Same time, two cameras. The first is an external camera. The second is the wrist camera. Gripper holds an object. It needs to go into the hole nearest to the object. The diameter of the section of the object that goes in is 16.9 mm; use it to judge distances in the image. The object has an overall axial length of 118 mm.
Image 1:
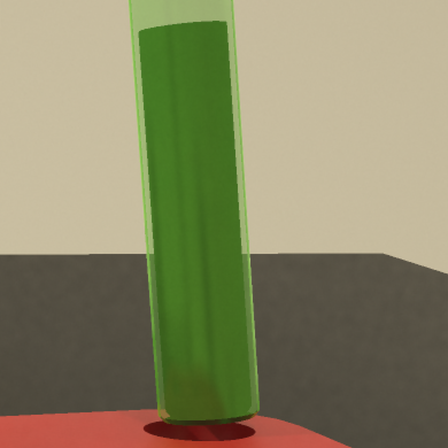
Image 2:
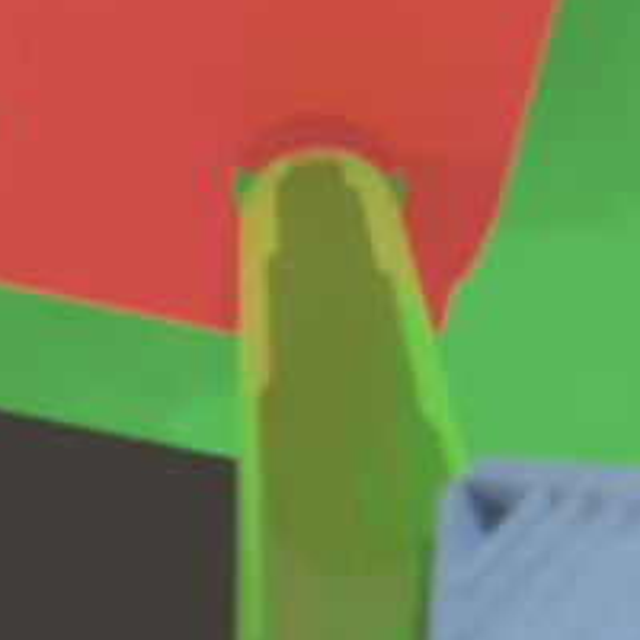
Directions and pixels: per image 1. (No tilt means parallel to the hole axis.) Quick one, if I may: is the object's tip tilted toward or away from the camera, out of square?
Toward
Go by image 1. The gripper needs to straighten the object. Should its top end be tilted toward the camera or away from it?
toward
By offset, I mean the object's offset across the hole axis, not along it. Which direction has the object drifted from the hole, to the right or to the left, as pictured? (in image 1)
It has drifted to the right.
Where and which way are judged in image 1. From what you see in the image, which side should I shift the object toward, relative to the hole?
The left
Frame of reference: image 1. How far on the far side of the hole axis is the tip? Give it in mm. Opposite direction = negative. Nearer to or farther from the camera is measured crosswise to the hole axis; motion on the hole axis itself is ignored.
+2
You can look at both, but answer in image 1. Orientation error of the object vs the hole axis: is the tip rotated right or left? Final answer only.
Right
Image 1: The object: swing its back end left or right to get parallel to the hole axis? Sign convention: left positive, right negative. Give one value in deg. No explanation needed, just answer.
-5.3
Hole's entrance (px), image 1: (198, 429)
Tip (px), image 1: (209, 417)
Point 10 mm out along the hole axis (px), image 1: (200, 371)
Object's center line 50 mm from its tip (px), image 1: (188, 120)
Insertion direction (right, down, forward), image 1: [0.01, 0.99, 0.16]
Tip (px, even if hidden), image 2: (319, 221)
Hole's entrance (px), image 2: (317, 196)
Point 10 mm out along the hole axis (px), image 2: (313, 229)
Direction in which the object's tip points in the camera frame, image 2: [-0.10, -0.33, 0.94]
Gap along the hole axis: 2 mm
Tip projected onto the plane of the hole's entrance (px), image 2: (320, 215)
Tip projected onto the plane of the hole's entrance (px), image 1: (208, 428)
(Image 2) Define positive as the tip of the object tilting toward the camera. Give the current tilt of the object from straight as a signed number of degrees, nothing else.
-3.7
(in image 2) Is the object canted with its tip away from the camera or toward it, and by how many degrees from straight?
Tip away from the camera, 3.7°
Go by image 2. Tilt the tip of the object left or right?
Right
